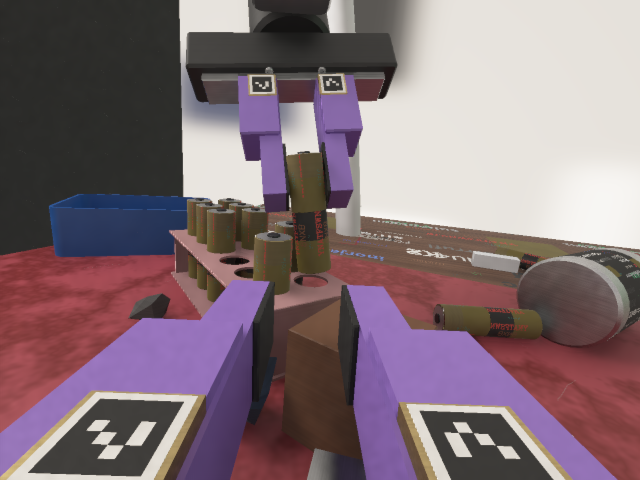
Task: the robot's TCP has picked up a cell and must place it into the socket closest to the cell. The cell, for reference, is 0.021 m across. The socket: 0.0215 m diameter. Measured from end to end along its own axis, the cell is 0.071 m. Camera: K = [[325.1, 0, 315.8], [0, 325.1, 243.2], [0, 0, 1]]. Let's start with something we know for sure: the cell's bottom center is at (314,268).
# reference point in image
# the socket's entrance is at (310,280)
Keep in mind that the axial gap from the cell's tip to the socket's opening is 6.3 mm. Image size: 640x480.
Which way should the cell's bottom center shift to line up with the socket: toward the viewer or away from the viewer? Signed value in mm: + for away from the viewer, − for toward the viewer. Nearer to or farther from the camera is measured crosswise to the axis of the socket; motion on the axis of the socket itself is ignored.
-4.5
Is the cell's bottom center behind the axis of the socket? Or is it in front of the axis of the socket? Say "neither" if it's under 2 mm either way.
behind
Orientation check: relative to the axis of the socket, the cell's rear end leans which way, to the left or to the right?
left
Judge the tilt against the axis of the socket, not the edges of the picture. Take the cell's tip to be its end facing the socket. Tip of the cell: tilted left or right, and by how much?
Right by 10°
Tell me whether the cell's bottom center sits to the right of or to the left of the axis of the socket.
right
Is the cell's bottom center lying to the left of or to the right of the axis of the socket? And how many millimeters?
right, 1.7 mm
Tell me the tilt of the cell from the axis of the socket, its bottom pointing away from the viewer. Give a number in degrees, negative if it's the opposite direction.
-1
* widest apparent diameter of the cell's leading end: 33 px
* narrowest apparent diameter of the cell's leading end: 10 px
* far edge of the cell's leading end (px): (315,263)
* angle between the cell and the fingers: 33 deg
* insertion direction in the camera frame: [-0.08, 0.96, 0.25]
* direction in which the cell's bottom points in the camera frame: [0.09, 0.97, 0.23]
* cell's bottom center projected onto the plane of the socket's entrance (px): (313,278)
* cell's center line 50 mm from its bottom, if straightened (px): (321,188)
